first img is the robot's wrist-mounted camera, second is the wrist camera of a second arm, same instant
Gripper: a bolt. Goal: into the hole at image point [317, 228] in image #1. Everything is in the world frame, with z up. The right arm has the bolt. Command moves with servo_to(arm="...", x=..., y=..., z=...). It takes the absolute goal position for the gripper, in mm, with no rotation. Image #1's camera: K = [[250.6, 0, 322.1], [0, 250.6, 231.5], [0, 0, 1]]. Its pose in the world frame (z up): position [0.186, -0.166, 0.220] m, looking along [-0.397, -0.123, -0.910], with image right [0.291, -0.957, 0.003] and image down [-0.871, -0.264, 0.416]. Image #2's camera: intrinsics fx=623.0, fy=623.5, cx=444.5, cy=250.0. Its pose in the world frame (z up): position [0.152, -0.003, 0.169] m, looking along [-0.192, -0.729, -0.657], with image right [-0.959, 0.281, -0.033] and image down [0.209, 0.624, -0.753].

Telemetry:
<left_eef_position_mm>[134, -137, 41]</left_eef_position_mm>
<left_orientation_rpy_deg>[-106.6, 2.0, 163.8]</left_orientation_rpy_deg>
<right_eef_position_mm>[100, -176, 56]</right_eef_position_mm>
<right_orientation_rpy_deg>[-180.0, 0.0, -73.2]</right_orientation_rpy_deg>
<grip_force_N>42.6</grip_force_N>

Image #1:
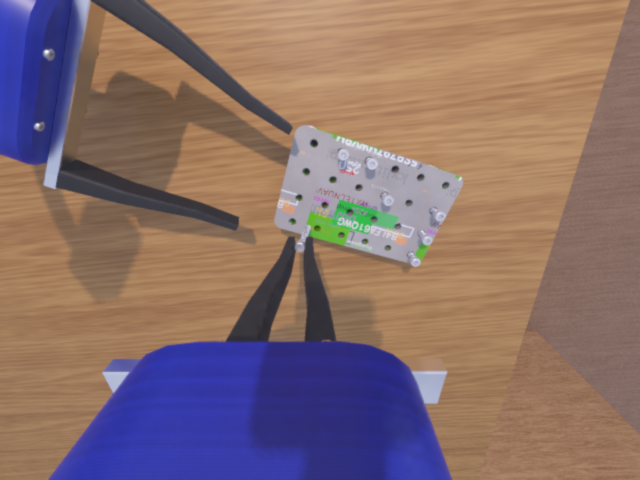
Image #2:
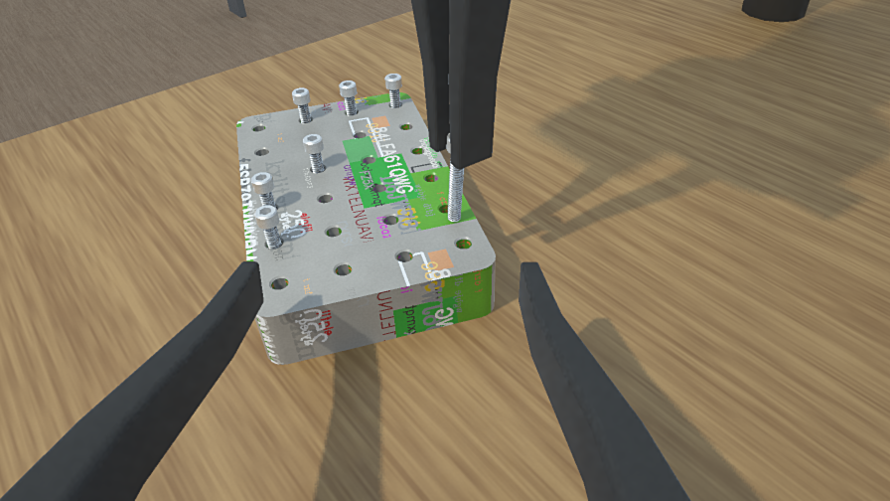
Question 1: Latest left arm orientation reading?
[-106.6, 2.0, 163.8]
